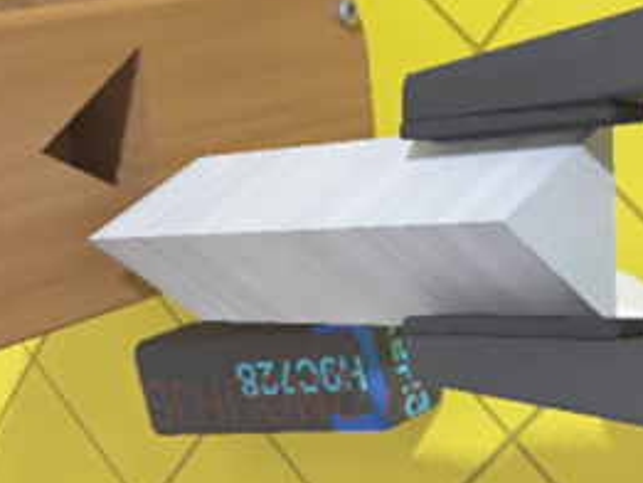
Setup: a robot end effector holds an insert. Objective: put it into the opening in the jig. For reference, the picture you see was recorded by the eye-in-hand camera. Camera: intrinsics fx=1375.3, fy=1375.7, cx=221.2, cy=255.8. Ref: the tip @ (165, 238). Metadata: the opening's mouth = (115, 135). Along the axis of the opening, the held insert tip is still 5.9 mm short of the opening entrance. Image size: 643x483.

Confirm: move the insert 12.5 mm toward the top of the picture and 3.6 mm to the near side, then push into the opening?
Not yet. Swing the insert's back end 5 degrees toward the bottom of the picture and 4 degrees to the far side, pivoting on its tip. Twist it 13 degrees counterclockwise, as seen from its back end. Then make that move, and push it straight in.

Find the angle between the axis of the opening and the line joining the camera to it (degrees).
42 degrees

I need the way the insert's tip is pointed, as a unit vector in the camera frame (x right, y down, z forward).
[-0.68, 0.02, 0.74]

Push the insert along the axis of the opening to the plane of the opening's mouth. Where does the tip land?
(133, 236)

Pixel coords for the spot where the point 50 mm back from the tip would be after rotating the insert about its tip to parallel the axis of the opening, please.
(518, 268)
